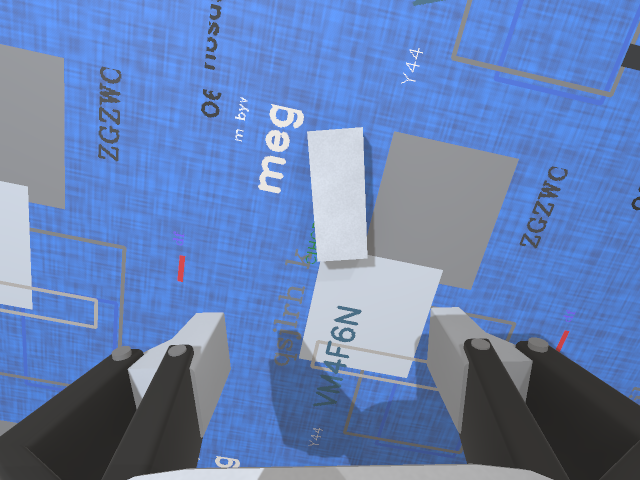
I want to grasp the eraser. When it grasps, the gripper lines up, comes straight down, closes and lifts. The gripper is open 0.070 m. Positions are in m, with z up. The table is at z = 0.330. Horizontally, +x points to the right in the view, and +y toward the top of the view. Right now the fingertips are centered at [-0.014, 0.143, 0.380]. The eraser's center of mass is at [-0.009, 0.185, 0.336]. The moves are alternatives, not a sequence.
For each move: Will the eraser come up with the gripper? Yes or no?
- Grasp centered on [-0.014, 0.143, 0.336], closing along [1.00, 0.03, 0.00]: No
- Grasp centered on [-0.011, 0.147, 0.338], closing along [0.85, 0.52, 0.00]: No
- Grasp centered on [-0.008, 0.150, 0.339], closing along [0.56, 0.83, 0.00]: No
